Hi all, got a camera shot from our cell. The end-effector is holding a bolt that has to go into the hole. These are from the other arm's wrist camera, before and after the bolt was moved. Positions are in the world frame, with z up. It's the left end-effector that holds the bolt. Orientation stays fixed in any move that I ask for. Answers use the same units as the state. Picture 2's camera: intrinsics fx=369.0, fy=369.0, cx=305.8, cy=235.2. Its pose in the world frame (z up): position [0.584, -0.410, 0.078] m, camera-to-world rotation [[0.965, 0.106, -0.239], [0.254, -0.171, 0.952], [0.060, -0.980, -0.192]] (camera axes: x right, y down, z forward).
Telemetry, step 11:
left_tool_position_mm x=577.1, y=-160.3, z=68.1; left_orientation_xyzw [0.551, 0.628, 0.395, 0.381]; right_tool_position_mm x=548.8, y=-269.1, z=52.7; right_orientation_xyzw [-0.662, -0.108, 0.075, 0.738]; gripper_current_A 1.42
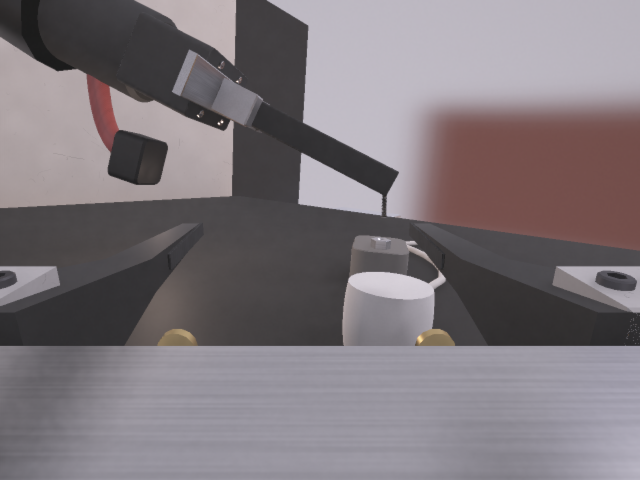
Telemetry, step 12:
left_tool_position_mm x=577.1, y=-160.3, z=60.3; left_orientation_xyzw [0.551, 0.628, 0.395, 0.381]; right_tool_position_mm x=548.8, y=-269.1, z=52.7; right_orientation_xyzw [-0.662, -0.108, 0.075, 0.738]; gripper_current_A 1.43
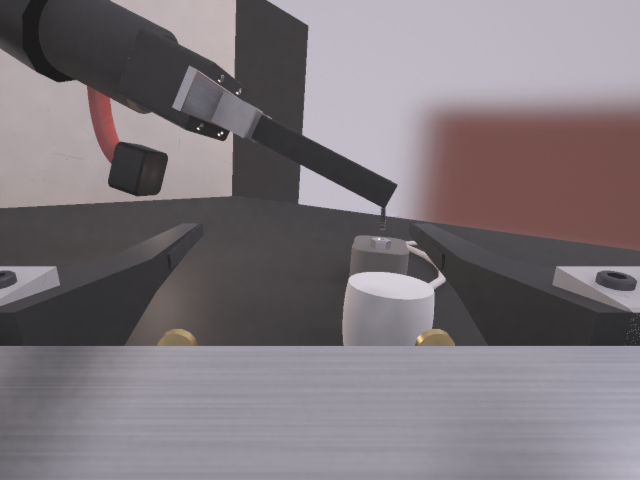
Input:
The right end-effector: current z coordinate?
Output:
52.7

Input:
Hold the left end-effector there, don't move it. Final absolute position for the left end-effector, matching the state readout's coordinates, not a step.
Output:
x=577.1, y=-160.3, z=60.3
